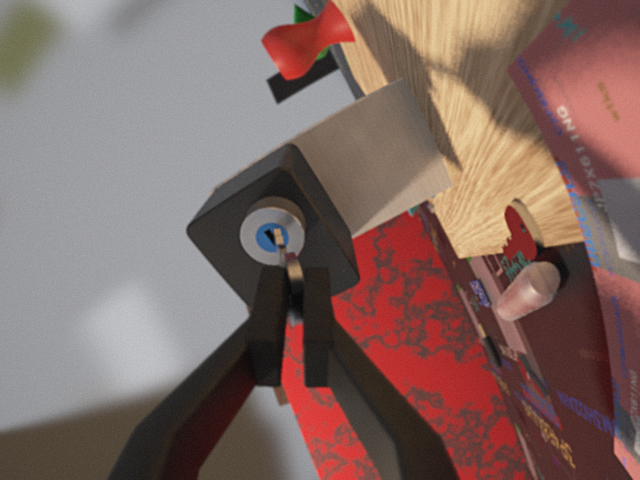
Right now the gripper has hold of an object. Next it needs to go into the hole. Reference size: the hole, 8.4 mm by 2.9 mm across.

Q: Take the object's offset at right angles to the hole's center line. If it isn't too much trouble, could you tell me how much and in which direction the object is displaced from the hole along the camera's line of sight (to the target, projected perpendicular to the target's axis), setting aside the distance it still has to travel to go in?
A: 3 mm toward the camera
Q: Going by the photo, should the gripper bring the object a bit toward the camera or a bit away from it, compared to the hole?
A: A bit away from the camera, 3 mm.
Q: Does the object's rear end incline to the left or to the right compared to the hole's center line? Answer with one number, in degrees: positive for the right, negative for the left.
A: 13
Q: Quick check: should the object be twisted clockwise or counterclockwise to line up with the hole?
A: counterclockwise
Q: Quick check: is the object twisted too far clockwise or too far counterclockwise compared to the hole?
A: clockwise
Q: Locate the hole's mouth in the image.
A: (272, 237)
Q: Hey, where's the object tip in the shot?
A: (276, 234)
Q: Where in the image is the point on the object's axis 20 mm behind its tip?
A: (283, 259)
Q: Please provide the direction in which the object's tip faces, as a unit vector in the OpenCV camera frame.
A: [-0.25, -0.46, 0.85]
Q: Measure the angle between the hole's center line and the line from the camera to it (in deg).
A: 29°
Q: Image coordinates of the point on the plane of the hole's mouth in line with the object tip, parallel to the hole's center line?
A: (276, 232)
